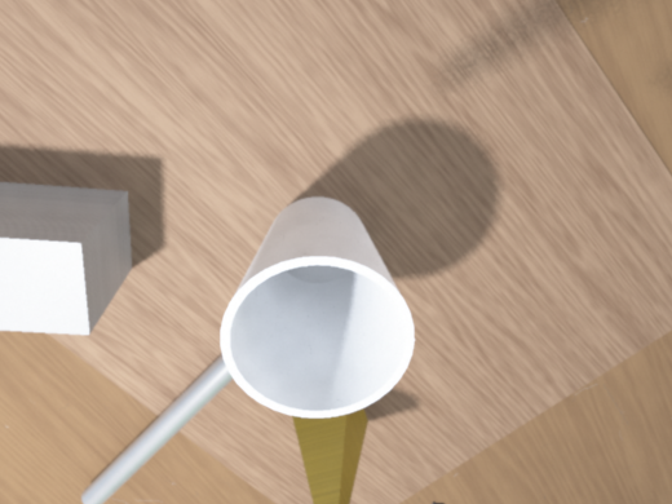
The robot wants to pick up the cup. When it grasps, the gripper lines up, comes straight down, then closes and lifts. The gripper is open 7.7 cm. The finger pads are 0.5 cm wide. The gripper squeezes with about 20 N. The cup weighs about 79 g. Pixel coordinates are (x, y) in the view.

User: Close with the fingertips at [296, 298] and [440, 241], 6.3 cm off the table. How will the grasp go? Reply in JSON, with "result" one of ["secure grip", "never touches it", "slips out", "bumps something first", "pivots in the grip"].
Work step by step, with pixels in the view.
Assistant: Way in: clear.
The fingers overlap it by 3.8 cm from their tips.
Width at the pads: 0.4 cm
Once gripped, the pads press on it about 5° from head-on.
Weight: about 79 g
Center of mass: [317, 281], 3.8 cm horizontally from the middle of where it's gripped
The pads can hold that.
Answer: {"result": "secure grip"}
